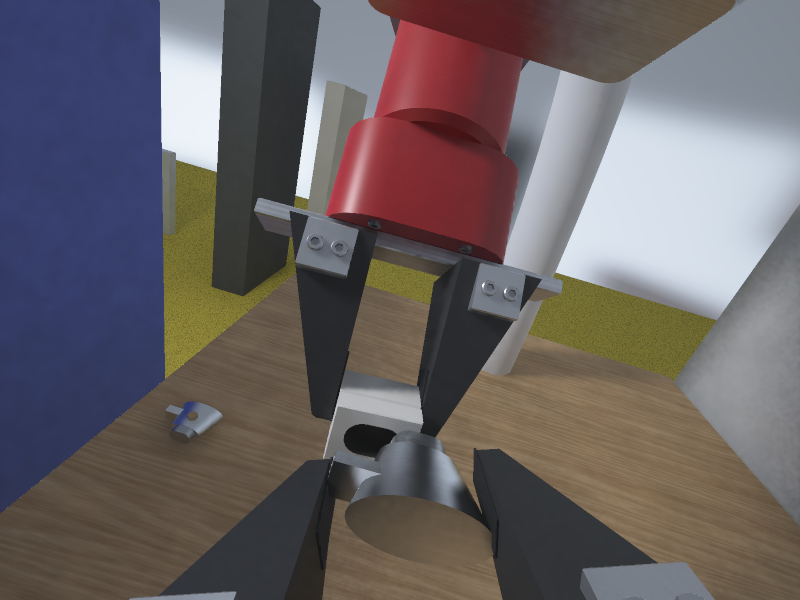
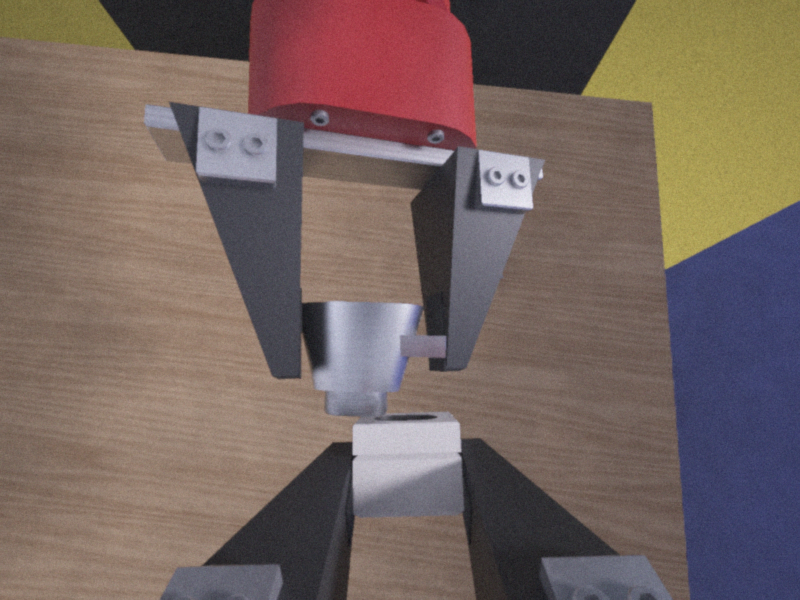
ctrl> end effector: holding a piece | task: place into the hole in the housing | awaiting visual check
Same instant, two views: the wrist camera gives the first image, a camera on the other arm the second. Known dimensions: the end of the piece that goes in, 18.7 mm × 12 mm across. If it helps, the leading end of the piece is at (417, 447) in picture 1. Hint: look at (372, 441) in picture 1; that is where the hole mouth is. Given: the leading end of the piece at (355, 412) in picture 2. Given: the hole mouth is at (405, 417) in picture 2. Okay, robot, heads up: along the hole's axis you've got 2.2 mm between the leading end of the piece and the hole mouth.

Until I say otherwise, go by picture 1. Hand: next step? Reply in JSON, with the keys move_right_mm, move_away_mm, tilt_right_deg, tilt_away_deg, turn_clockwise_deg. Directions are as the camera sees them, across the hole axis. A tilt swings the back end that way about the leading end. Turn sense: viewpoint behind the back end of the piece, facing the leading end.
{"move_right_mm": -15.0, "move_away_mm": -1.1, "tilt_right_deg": 2, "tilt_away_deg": 3, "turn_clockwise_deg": -2}
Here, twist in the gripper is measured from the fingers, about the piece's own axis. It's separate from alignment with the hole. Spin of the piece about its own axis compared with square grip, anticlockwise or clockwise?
Clockwise
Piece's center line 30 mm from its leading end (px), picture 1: (421, 525)
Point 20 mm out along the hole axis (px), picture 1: (369, 490)
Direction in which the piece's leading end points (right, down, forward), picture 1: [0.02, -0.28, 0.96]
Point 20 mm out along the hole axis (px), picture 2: (403, 350)
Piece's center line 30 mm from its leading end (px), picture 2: (359, 311)
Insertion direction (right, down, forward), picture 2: [0.03, 0.99, -0.17]
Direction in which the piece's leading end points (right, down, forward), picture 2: [-0.02, 0.99, -0.12]
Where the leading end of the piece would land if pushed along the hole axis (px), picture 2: (355, 420)
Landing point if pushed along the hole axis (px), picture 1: (417, 443)
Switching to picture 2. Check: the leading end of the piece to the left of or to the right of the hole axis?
Left
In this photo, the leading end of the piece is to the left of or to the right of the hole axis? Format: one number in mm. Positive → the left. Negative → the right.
14.9
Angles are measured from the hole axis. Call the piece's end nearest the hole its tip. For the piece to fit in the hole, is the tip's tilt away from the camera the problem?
Yes
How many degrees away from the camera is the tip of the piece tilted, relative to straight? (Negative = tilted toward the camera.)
3°
